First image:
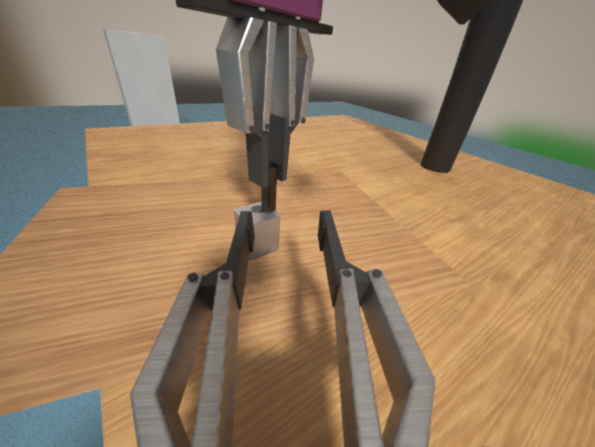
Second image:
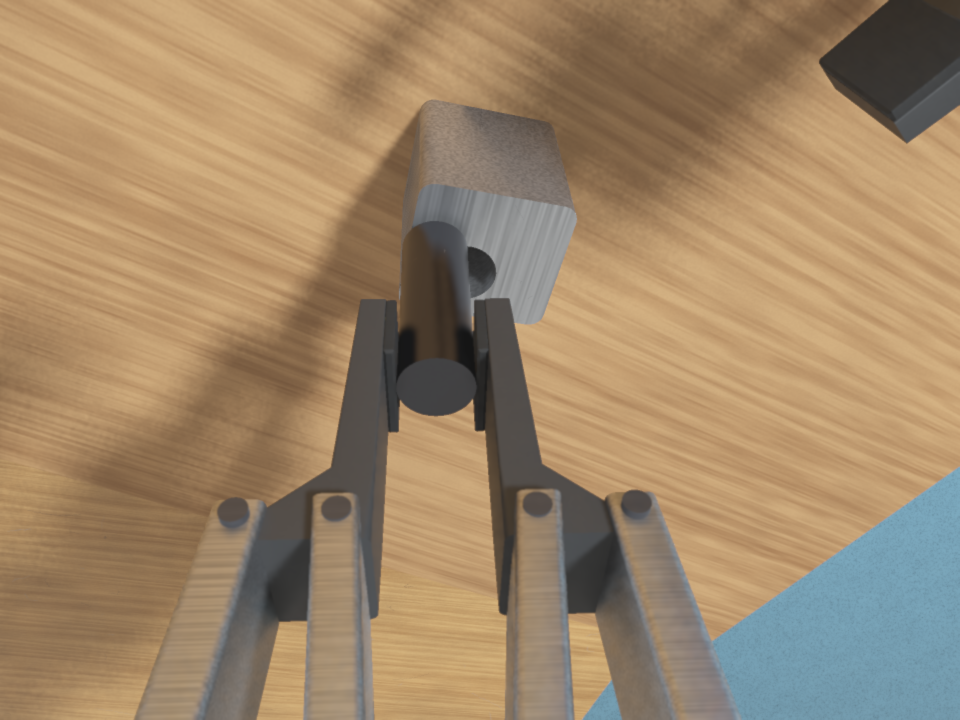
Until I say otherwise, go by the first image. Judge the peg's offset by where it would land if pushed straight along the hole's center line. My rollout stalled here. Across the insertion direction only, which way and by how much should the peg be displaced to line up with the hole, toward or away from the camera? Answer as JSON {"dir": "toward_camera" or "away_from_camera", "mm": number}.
{"dir": "away_from_camera", "mm": 1.5}
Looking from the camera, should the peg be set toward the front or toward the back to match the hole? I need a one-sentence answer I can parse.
It should be set toward the back.
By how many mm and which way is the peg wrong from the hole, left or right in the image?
10.9 mm right
